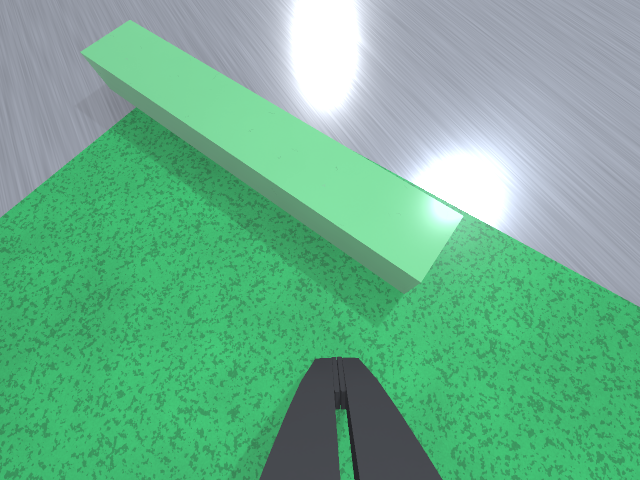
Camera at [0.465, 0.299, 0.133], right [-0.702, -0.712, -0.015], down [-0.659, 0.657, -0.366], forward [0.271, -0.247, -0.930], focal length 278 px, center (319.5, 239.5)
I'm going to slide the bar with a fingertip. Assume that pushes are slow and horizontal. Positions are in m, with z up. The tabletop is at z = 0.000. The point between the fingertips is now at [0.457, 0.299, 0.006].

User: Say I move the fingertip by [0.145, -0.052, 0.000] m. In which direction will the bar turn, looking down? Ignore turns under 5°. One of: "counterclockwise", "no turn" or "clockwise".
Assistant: no turn
